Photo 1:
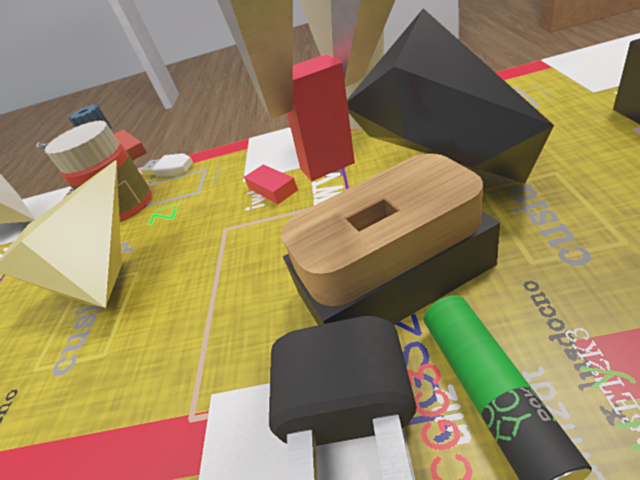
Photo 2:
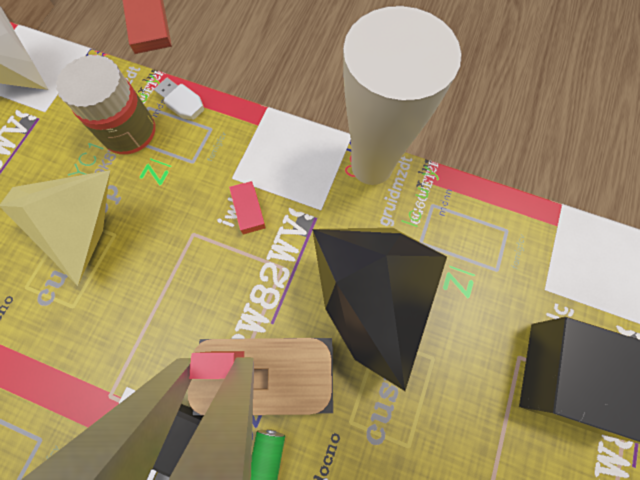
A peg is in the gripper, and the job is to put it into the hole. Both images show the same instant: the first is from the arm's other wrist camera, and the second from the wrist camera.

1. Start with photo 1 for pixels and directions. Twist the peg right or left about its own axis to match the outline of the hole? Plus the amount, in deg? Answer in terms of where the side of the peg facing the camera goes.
0.0°
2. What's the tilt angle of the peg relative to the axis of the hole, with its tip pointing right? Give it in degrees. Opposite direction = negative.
-4.3
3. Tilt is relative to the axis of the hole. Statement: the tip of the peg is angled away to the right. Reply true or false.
false
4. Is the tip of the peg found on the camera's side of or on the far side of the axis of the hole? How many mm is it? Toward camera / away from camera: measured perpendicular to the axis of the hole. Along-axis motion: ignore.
4 mm to the far side
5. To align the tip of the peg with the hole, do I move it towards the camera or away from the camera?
towards
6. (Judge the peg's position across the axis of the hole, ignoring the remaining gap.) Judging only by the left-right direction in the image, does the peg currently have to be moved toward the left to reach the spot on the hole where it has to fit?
No
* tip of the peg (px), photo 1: (327, 166)
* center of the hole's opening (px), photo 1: (371, 214)
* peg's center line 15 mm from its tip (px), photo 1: (318, 118)
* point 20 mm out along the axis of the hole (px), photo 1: (360, 158)
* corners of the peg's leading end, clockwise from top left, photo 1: (299, 168), (341, 151), (355, 163), (311, 181)
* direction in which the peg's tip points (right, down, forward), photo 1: [0.17, 0.71, 0.68]
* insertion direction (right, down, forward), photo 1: [0.24, 0.73, 0.64]
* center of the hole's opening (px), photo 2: (251, 379)
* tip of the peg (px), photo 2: (226, 361)
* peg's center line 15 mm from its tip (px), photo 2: (219, 363)
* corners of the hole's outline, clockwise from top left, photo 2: (235, 369), (268, 369), (267, 389), (234, 389)
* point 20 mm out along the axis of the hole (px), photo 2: (243, 380)
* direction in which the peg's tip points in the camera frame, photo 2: [-0.06, 0.25, 0.97]
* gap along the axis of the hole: 18 mm
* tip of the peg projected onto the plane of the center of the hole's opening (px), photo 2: (235, 362)
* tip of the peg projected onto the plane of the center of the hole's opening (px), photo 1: (340, 213)
